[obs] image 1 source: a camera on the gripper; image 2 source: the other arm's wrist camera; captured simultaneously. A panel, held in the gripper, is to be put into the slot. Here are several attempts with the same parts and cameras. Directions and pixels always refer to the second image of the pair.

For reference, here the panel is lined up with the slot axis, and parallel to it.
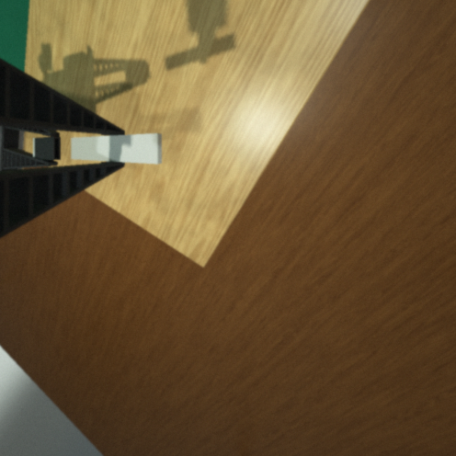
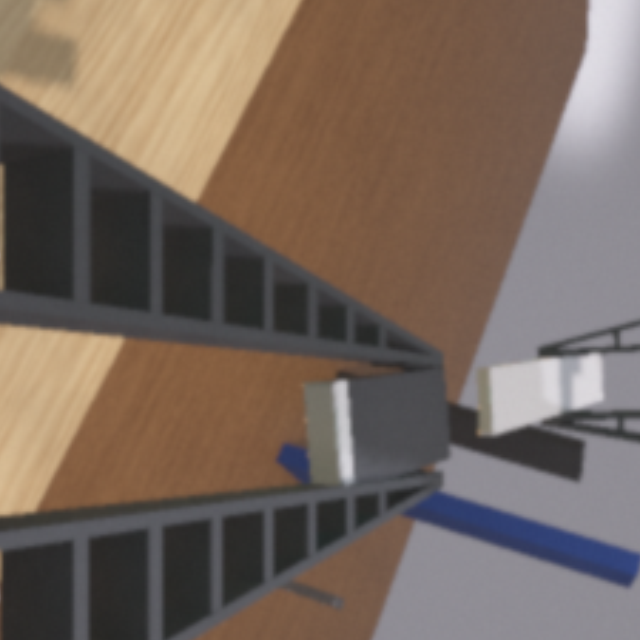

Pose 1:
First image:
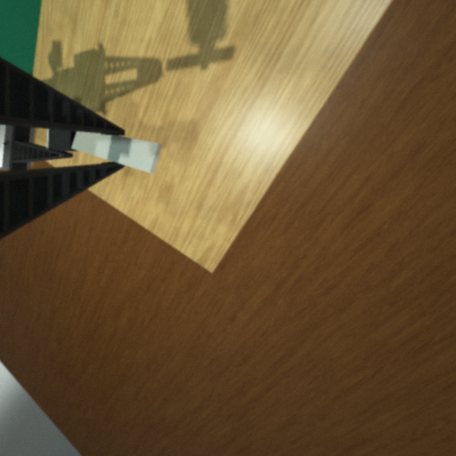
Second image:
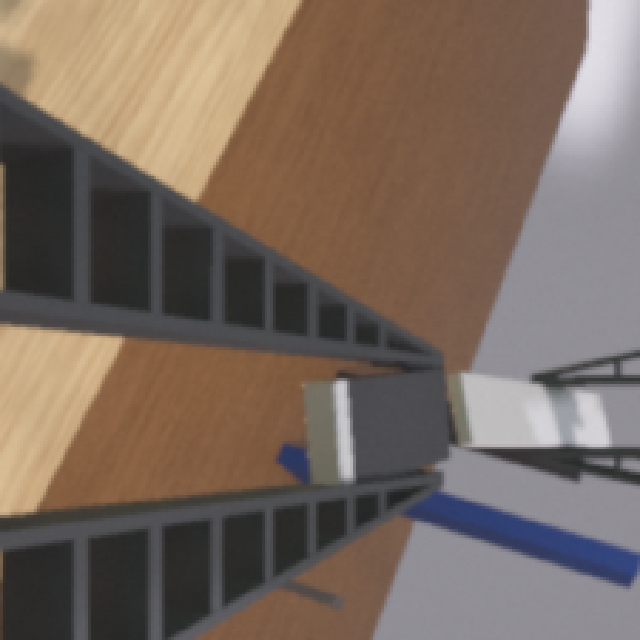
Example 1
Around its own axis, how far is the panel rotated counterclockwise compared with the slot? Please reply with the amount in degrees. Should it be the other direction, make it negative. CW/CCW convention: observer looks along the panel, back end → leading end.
-13.1
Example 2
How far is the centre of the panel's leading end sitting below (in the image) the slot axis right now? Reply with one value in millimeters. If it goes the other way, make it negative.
0.6
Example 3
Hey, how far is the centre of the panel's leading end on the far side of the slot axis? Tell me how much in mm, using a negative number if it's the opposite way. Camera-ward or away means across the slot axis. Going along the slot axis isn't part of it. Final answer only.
-2.3
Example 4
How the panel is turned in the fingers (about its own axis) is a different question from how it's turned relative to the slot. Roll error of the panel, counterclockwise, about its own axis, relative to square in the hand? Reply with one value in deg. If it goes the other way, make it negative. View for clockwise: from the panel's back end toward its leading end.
-15.4
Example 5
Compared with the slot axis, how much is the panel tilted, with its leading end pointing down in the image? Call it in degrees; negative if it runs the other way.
-9.3
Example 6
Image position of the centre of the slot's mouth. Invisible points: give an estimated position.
[434, 413]

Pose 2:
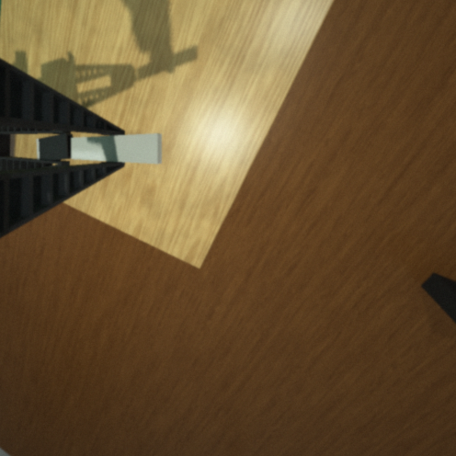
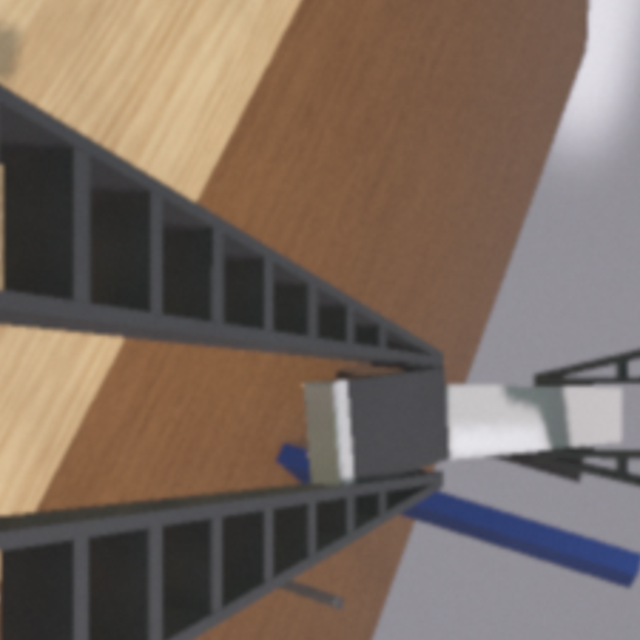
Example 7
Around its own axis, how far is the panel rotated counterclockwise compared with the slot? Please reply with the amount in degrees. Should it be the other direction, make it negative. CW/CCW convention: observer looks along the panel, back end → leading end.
0.0
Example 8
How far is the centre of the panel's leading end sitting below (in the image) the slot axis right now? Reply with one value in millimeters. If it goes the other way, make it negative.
2.5
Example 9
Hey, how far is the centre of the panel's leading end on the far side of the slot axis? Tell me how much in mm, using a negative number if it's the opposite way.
0.6
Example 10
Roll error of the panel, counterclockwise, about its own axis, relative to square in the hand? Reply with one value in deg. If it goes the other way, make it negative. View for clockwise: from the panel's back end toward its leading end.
0.0
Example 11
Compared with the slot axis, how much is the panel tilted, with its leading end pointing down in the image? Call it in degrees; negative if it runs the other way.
-7.4
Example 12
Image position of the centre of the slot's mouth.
[434, 413]

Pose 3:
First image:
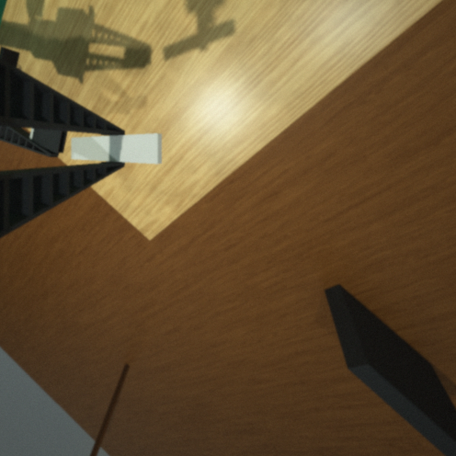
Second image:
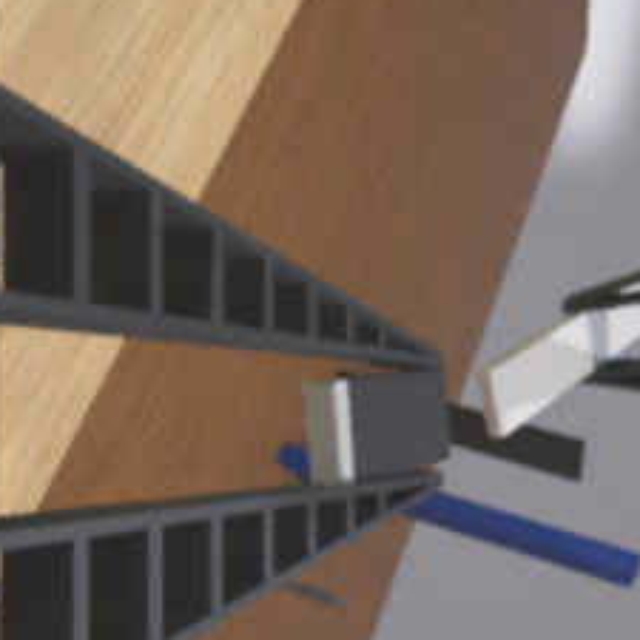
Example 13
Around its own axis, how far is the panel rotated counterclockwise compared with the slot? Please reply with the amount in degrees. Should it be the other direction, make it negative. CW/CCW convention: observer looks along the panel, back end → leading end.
0.9
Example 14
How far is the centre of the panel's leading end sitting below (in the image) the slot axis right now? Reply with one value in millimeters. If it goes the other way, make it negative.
1.1
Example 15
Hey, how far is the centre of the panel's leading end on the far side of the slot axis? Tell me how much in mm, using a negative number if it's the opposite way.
-4.9
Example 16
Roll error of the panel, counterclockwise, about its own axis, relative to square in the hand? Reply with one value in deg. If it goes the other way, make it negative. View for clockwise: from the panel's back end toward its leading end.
0.0
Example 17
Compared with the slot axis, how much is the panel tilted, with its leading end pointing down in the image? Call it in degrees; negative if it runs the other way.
14.0
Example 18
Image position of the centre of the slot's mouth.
[434, 413]
